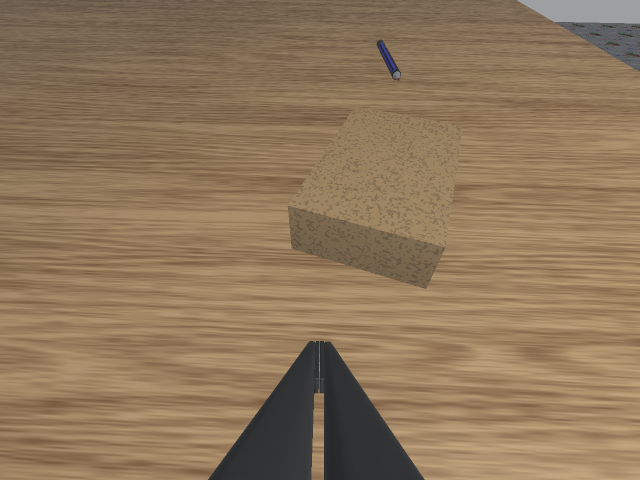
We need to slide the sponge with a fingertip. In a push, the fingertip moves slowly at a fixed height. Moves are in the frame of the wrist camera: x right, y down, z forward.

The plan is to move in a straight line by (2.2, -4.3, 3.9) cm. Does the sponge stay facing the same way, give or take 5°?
Yes

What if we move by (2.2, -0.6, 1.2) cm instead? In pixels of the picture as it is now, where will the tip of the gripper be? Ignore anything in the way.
(378, 319)

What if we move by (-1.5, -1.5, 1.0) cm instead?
(278, 294)

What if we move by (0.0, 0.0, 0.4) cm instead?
(319, 342)
